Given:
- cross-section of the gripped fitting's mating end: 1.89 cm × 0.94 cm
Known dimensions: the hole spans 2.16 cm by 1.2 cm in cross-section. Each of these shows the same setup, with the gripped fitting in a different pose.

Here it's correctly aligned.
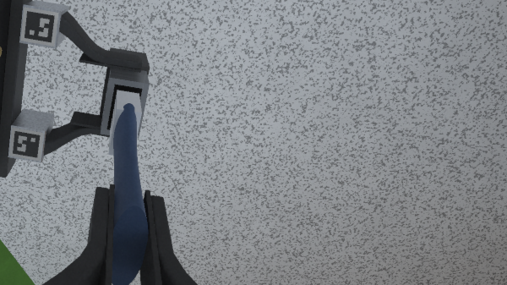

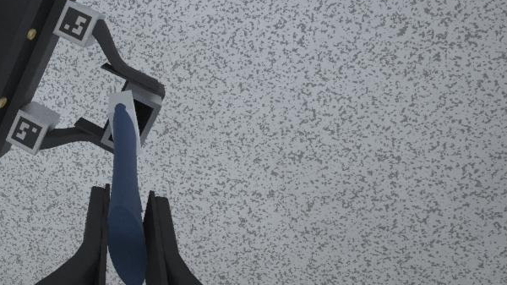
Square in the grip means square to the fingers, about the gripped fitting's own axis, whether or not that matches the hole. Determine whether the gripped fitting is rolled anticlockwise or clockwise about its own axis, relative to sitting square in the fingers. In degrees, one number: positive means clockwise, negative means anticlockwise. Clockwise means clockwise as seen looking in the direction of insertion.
-20.1

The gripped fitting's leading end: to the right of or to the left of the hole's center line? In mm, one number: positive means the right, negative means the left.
-4.2

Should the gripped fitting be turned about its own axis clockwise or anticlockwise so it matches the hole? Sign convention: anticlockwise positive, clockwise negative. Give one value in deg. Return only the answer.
-35.0

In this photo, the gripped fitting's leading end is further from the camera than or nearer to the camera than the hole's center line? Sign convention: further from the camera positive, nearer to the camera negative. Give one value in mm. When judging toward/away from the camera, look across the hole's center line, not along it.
-5.3
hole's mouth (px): (130, 124)
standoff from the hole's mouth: 2.2 mm

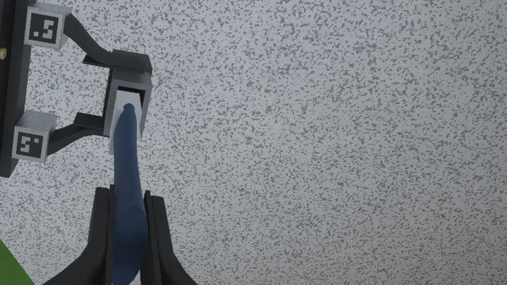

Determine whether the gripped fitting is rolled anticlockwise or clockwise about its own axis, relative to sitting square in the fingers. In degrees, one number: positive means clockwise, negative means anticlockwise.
0.0

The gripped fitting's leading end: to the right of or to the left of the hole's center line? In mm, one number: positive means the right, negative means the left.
-1.4

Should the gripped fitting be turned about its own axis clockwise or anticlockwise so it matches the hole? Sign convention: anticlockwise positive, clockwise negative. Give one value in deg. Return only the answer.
-0.3

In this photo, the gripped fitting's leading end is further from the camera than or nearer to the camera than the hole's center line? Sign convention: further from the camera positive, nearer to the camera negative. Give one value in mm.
-1.1
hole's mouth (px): (127, 110)
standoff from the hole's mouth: 2.8 mm

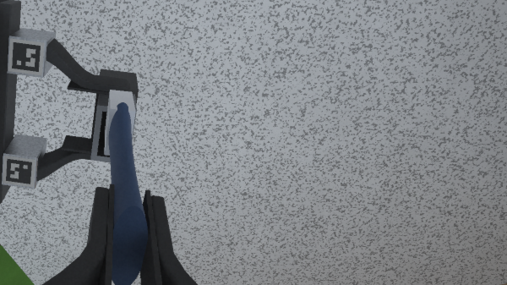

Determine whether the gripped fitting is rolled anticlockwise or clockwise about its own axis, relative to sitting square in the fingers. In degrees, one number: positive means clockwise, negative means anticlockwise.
-2.6

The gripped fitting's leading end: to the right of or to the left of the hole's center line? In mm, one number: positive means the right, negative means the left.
1.8

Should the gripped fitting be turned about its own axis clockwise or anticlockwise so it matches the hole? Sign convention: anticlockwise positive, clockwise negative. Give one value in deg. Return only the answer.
-0.3

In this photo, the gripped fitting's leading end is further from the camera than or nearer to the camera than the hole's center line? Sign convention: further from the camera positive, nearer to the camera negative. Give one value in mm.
-12.1
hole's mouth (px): (113, 135)
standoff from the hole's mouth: 0.3 mm

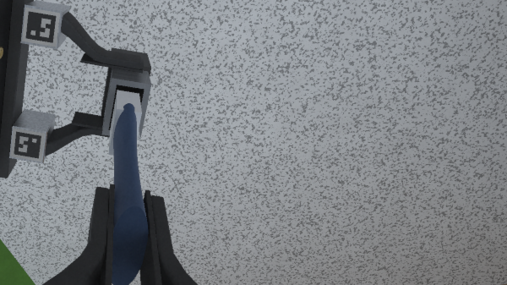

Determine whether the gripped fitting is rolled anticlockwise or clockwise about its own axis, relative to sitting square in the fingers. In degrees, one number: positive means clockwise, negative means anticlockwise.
0.0

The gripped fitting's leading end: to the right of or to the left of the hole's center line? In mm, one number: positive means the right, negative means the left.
-0.8

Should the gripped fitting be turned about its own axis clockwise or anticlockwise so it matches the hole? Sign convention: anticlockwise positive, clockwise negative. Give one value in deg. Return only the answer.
0.0

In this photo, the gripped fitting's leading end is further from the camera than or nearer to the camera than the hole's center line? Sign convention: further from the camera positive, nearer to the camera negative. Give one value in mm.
-0.1
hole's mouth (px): (126, 110)
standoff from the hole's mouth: 1.4 mm

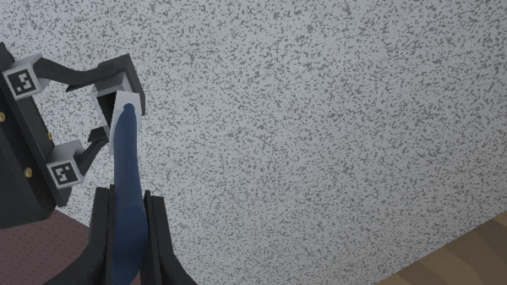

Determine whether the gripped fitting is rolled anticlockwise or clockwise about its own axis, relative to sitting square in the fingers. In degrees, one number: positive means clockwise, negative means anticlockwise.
0.0

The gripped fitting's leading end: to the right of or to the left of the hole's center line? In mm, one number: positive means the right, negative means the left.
3.9

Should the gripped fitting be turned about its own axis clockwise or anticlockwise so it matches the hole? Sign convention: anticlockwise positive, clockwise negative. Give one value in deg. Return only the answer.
30.2

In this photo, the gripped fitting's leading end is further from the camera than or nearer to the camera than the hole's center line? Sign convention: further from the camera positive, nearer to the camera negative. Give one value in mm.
-11.3
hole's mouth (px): (115, 113)
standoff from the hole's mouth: 18.6 mm

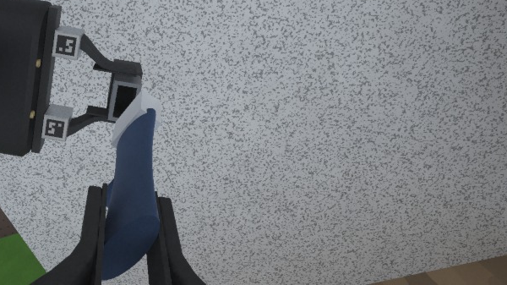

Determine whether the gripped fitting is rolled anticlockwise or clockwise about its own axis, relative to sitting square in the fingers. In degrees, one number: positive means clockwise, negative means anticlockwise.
26.5

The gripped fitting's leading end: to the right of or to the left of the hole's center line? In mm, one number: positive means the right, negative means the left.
6.2

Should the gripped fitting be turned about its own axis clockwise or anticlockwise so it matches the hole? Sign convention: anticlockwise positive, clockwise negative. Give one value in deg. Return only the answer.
26.6

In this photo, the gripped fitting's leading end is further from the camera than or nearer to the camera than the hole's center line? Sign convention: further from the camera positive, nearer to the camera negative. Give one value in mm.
-21.5
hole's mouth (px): (124, 102)
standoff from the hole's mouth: 61.4 mm

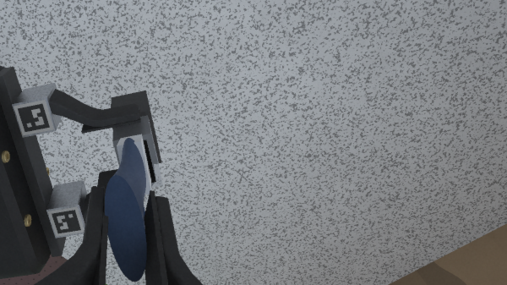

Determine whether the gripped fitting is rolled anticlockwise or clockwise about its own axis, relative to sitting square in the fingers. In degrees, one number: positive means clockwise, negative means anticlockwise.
-20.6

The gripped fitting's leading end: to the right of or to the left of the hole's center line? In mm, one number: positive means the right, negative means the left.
-0.9

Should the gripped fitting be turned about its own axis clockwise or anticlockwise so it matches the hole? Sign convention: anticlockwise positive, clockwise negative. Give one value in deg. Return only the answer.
0.5

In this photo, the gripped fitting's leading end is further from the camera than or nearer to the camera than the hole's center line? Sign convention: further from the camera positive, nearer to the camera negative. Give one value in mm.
-5.1
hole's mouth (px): (138, 163)
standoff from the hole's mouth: 3.5 mm
